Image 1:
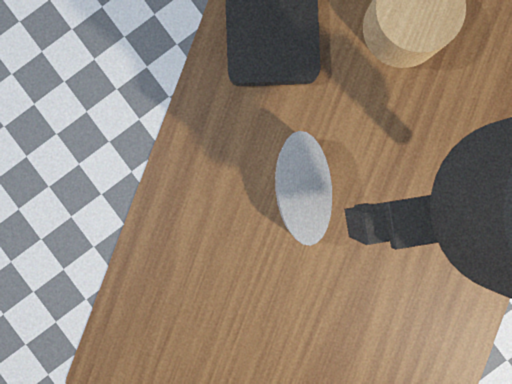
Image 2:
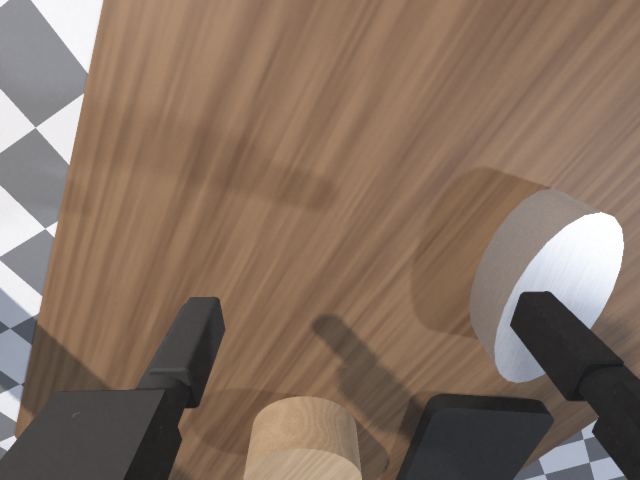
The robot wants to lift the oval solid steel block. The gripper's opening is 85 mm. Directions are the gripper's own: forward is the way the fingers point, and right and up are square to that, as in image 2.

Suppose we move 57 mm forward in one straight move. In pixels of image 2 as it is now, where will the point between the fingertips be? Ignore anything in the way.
(350, 227)

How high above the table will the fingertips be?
-7 mm

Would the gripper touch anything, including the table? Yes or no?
Yes

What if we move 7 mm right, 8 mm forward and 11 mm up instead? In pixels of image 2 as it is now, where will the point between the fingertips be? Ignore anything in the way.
(390, 264)

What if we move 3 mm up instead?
(369, 303)

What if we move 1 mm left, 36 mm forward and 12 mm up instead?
(353, 221)

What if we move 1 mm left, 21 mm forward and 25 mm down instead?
(354, 326)
